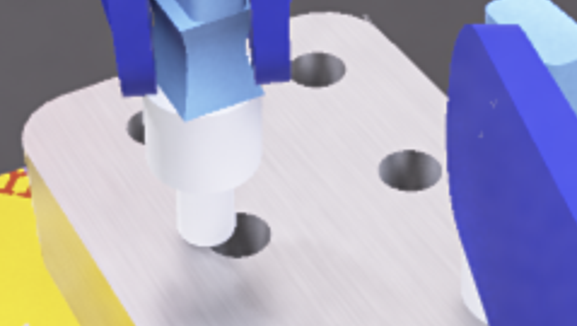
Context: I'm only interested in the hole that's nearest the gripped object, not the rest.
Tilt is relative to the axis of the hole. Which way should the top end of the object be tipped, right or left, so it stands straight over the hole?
It should be tipped left.

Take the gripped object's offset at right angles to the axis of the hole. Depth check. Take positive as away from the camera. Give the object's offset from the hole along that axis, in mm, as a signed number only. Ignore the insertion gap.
+2

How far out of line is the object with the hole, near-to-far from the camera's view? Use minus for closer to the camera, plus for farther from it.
+2 mm

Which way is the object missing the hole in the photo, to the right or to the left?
It's missing it to the left.

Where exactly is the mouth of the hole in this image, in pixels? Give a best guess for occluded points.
(238, 235)

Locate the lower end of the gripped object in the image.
(206, 226)

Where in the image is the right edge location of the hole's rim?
(271, 232)

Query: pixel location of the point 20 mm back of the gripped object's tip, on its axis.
(202, 122)

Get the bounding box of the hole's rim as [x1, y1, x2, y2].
[205, 212, 271, 257]

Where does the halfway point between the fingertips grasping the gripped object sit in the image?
(204, 71)

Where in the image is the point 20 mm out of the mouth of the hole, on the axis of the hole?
(231, 125)

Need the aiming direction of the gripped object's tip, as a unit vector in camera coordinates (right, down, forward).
[0.06, 0.76, 0.65]

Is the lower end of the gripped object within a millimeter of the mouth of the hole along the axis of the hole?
Yes

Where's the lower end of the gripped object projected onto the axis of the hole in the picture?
(238, 232)

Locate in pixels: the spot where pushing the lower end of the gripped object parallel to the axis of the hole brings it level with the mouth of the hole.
(206, 228)

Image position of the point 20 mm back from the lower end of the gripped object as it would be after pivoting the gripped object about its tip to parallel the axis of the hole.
(197, 117)
